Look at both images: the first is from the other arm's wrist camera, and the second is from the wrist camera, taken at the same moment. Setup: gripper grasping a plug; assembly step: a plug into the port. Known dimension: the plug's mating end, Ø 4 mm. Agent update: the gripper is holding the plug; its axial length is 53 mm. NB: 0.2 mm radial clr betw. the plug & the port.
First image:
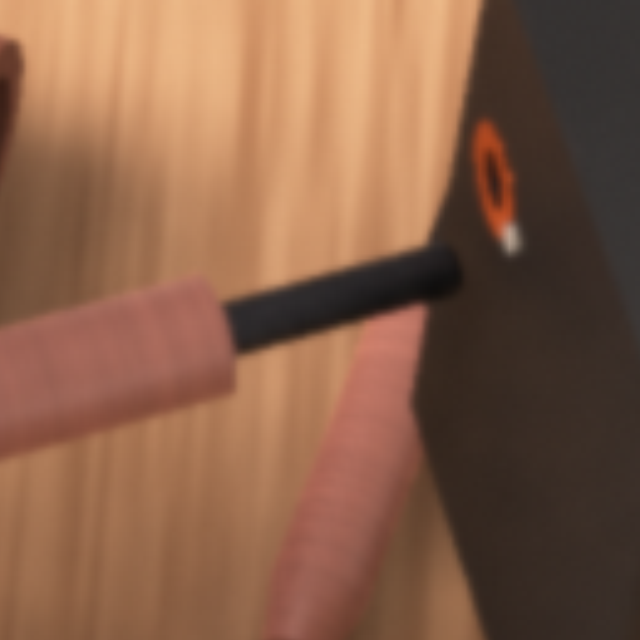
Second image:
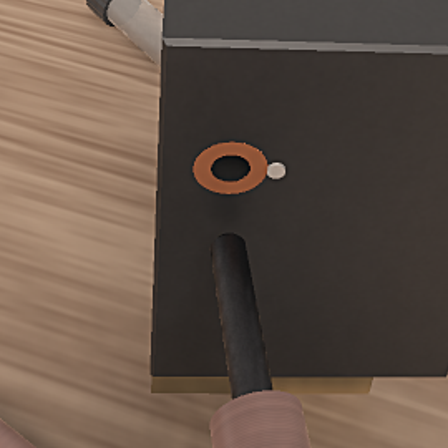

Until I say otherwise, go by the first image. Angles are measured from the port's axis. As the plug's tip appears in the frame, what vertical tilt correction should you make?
Tip tilted down

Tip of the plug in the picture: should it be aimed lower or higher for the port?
lower

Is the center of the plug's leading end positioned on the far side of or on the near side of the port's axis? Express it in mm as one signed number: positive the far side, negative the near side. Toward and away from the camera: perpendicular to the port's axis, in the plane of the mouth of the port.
8.1

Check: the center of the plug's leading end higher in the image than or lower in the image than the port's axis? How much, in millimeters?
lower, 5.4 mm

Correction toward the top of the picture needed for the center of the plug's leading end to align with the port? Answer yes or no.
yes

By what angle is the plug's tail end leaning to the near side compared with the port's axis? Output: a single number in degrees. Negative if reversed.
4
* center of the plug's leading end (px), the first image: (454, 265)
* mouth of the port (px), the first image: (493, 179)
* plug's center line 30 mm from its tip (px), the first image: (50, 380)
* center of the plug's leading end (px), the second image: (226, 241)
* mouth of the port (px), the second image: (230, 168)
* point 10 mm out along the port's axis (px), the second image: (234, 253)
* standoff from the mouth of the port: 1.8 mm
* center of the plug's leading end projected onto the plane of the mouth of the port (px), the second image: (226, 226)
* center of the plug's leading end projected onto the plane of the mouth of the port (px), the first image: (479, 261)

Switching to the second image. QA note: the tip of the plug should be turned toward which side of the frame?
Right
